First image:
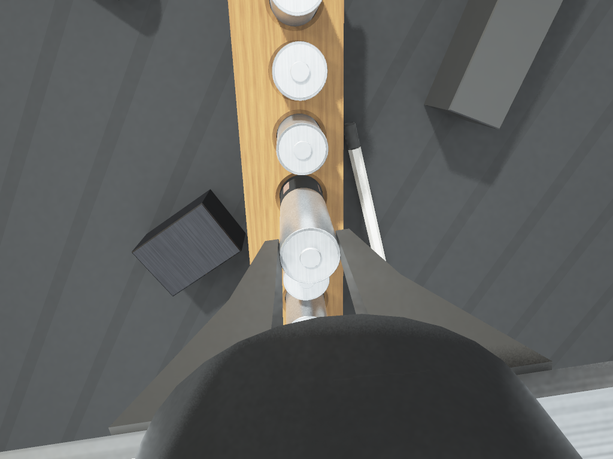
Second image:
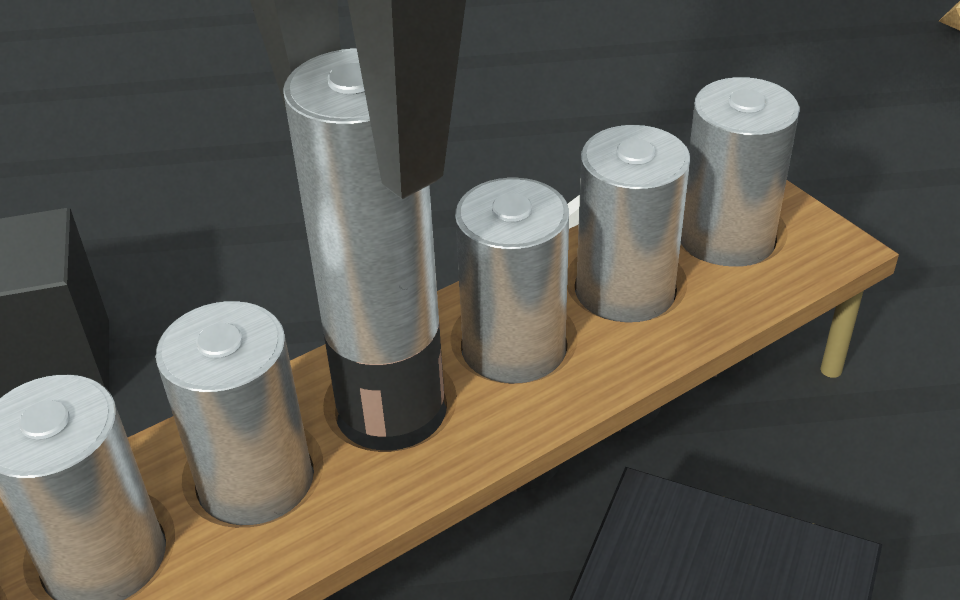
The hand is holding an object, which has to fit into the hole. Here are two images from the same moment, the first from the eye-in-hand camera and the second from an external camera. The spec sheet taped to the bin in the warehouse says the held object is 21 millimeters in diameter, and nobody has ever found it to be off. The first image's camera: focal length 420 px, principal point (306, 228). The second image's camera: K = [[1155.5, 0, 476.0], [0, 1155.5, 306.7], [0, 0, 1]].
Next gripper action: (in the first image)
It's lined up and straight, so guide it straight in.
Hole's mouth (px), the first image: (301, 197)
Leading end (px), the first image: (301, 197)
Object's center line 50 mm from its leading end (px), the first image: (307, 235)
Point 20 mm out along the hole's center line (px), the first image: (303, 209)
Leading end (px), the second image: (389, 396)
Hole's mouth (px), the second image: (390, 400)
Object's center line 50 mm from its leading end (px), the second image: (365, 188)
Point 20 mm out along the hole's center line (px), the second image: (380, 325)
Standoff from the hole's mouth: 1 mm
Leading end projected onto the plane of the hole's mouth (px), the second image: (390, 400)
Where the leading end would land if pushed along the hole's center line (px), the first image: (301, 197)
